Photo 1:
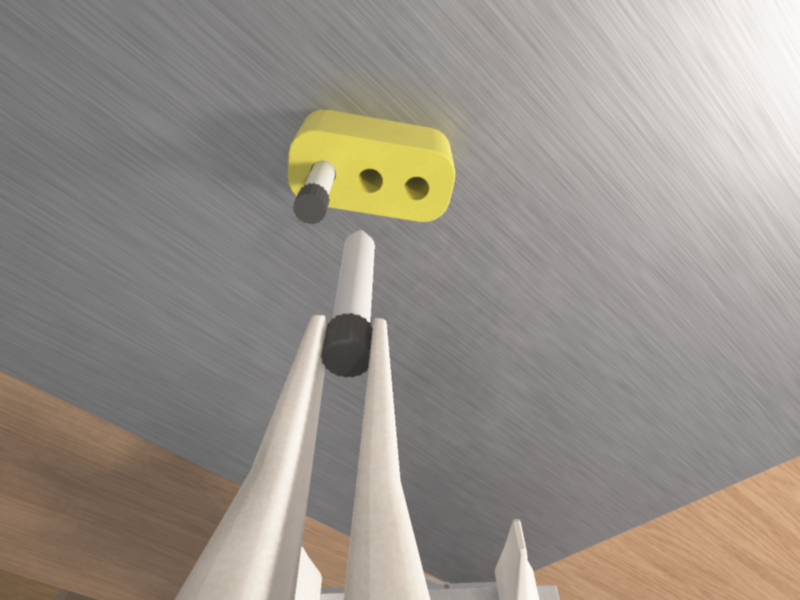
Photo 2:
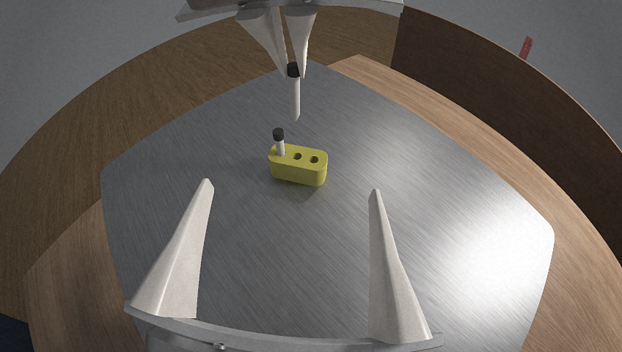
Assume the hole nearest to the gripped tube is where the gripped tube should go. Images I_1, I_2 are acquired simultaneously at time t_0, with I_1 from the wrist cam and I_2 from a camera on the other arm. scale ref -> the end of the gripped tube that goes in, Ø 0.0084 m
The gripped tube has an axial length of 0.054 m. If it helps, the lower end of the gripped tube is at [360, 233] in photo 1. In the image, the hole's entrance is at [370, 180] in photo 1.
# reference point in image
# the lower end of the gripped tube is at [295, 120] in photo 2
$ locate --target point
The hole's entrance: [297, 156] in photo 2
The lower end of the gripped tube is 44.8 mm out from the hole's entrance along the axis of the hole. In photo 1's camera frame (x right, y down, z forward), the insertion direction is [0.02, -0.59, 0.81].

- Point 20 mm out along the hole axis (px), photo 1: [366, 204]
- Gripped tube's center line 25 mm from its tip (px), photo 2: [294, 96]
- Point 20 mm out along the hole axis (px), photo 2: [296, 142]
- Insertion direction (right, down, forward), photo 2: [0.00, 0.60, 0.80]
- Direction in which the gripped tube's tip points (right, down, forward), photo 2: [-0.03, 0.60, 0.80]
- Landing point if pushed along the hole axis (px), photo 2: [297, 154]
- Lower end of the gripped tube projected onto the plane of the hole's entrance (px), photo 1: [370, 175]
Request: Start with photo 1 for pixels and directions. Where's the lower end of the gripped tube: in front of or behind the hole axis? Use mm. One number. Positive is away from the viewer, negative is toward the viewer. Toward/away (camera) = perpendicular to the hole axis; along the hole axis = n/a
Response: -2.2
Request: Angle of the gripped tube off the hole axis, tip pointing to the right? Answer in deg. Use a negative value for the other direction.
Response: -2
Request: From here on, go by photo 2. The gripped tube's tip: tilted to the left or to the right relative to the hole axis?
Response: Left
